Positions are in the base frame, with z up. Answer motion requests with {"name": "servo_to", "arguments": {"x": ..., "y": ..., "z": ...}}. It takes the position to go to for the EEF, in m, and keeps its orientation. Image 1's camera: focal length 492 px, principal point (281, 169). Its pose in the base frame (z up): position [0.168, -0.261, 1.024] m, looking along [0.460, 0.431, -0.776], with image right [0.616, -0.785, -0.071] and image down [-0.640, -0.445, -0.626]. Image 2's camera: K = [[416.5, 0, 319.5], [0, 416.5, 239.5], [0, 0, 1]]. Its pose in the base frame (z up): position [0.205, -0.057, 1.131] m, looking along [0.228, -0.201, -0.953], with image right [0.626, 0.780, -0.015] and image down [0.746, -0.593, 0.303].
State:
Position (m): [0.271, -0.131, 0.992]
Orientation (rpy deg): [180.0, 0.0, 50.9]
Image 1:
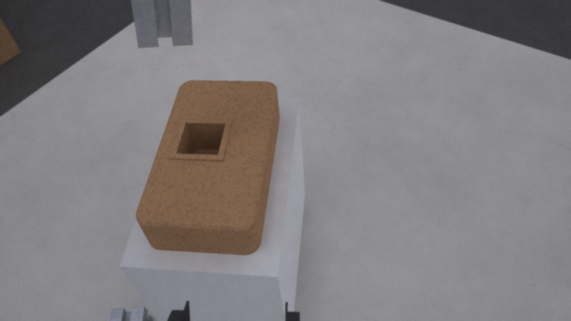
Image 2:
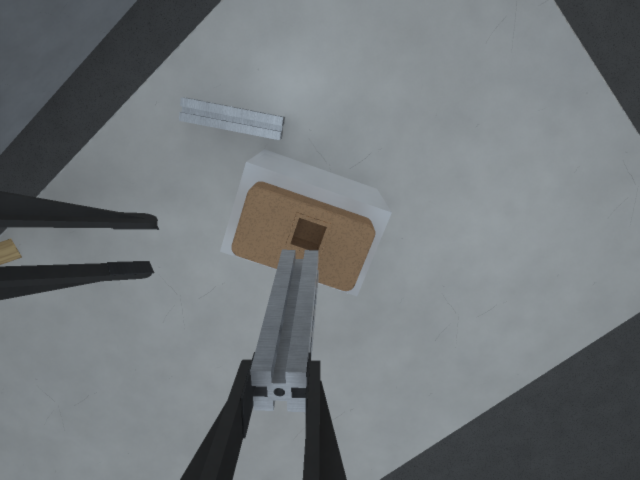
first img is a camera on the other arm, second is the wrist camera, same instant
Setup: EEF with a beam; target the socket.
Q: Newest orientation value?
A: [180.0, 0.0, 50.9]
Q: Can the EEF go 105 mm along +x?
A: {"name": "servo_to", "arguments": {"x": 0.376, "y": -0.131, "z": 0.992}}
